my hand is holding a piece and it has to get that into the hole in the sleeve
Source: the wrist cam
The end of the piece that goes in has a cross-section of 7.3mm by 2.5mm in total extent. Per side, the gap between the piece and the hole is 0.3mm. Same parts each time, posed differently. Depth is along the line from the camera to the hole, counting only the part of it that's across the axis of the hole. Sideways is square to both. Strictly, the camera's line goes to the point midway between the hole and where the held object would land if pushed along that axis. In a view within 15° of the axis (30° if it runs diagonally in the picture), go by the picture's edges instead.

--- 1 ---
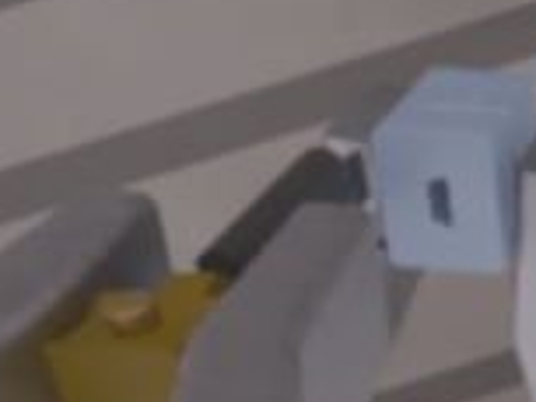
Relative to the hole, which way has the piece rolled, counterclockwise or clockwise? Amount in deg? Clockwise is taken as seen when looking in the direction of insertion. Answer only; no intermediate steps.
4° counterclockwise
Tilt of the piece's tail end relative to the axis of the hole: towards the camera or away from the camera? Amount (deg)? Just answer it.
4° away
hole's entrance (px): (439, 203)

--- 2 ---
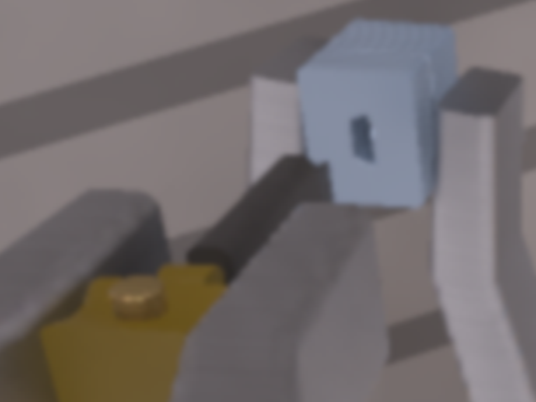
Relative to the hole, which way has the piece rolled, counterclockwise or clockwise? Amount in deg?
0°
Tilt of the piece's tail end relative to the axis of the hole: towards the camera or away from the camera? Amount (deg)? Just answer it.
0°
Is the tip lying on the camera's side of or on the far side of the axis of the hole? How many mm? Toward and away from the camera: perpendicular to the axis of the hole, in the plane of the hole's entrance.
0 mm
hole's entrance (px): (361, 140)

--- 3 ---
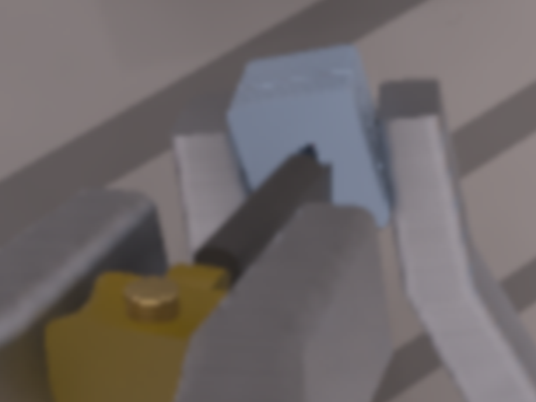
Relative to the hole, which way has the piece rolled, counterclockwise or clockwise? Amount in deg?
18° clockwise
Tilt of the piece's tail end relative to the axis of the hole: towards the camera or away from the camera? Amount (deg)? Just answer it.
8° away
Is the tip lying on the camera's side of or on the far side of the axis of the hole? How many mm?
1 mm to the camera's side
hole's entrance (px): (310, 170)

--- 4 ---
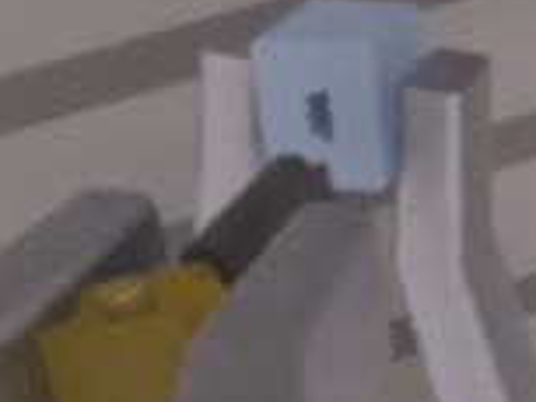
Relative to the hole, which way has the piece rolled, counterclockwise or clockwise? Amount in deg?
7° counterclockwise
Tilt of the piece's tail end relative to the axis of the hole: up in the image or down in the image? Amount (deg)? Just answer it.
2° down
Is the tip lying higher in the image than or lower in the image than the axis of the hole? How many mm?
7 mm lower
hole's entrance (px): (319, 117)

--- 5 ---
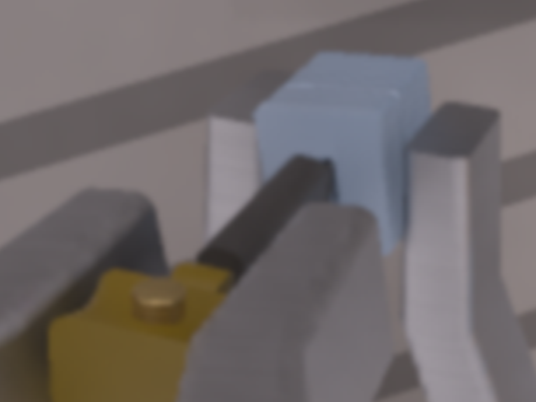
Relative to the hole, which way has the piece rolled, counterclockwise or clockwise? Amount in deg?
12° clockwise
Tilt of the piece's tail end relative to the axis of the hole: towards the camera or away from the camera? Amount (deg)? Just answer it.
0°
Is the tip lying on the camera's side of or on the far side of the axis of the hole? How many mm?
0 mm
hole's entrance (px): (325, 183)

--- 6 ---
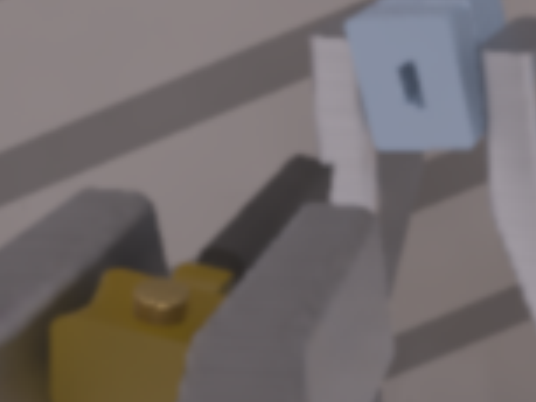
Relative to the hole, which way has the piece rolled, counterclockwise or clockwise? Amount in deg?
21° clockwise
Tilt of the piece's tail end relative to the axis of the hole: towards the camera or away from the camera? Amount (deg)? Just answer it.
3° towards
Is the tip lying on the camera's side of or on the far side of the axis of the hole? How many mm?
4 mm to the far side
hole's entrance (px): (410, 85)

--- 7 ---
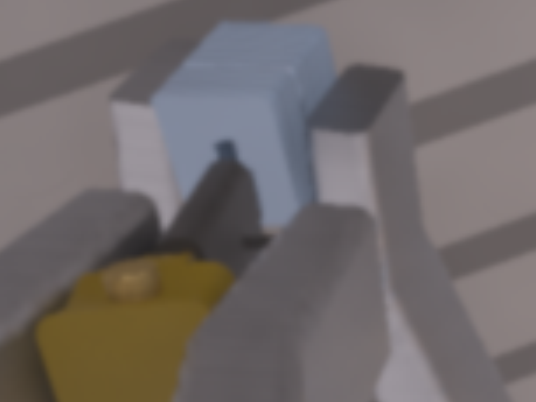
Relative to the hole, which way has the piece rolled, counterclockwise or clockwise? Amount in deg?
2° counterclockwise
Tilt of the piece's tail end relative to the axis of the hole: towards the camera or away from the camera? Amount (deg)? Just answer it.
17° towards
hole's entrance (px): (228, 163)
